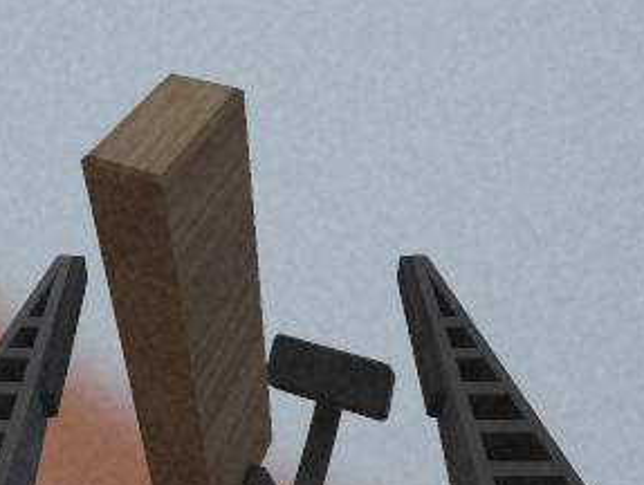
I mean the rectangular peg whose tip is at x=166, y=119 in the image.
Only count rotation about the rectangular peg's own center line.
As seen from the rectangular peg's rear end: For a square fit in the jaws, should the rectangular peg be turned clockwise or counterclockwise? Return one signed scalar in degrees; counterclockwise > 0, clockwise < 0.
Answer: -5

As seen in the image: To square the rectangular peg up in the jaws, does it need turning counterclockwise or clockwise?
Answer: Counterclockwise

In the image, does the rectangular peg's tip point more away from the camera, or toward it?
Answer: Toward
